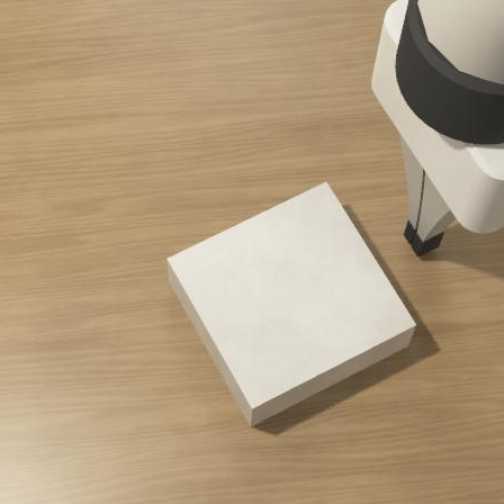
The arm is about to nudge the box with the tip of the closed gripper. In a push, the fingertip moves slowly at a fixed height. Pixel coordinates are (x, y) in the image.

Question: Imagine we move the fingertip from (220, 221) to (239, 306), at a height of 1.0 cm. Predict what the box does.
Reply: It slides, and turns counterclockwise by about 20° (seen from above).
